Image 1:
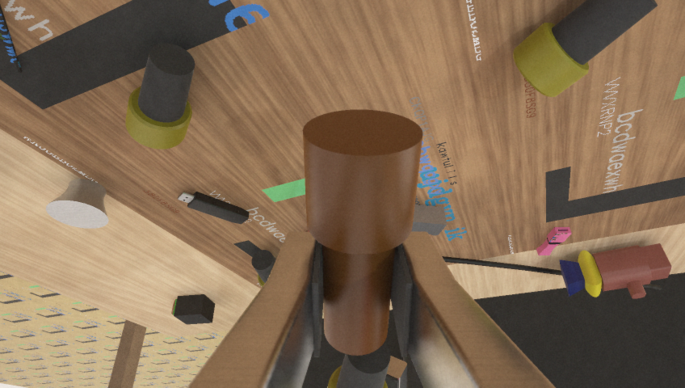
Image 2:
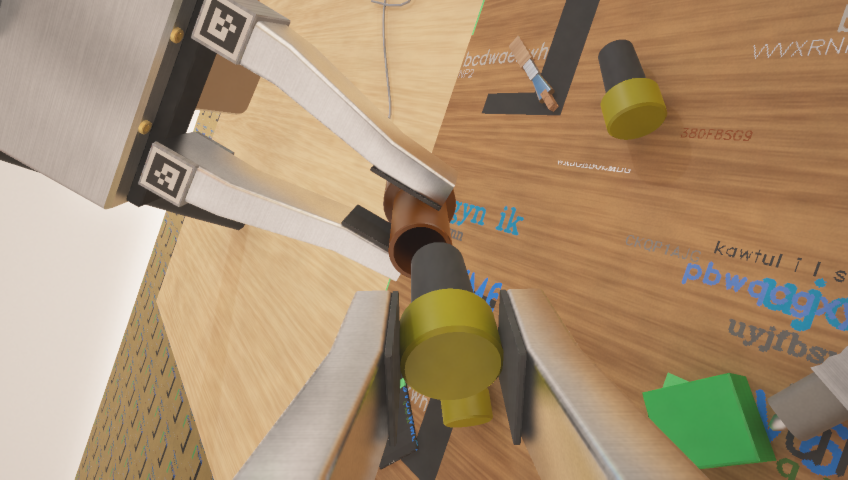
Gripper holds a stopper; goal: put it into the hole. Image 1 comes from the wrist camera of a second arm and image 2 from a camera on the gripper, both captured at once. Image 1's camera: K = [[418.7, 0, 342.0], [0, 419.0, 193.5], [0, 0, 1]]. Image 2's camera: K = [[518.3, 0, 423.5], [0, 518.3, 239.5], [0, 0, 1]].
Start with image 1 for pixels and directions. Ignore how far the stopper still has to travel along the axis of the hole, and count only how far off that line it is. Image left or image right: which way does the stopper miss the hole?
Image right
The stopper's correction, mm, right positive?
-5 mm
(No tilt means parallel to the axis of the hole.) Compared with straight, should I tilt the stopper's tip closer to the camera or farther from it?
Farther from the camera.
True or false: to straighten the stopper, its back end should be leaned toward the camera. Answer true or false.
true
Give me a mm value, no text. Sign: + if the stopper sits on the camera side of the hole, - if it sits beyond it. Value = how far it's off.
-3
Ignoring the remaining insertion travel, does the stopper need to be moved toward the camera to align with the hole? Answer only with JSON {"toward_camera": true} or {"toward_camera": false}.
{"toward_camera": true}
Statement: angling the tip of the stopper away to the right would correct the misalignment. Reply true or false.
false
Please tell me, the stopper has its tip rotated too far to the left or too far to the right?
Too far to the right.
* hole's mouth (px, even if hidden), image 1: (355, 329)
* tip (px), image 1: (368, 352)
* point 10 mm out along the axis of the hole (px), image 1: (355, 349)
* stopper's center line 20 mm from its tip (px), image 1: (360, 381)
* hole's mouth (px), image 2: (420, 252)
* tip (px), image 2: (437, 264)
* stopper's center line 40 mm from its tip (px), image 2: (452, 365)
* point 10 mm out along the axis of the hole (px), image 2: (421, 266)
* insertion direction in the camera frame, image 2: [-0.02, -0.41, 0.91]
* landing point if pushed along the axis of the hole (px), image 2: (435, 243)
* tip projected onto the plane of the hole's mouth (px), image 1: (370, 323)
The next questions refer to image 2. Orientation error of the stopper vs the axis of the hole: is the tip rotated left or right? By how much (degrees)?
left, 2°
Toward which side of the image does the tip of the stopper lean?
Left
